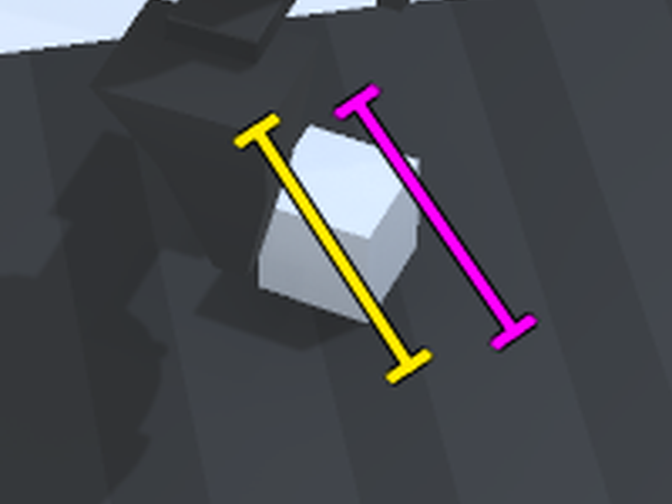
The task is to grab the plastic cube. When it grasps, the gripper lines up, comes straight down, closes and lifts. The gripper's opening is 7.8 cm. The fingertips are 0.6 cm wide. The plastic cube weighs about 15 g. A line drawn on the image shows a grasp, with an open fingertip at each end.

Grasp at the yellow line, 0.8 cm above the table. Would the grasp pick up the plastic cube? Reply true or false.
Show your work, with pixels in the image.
Open fingertips: (256, 130) and (408, 366)
Way in: clear.
The fingers overlap it by 1.8 cm from their tips.
Width at the pads: 3.5 cm
Once gripped, the pads press on it about 10° from head-on.
Weight: about 15 g
Center of mass: (338, 224), 0.2 cm horizontally from the middle of where it's gripped
The pads can hold that.
Answer: true
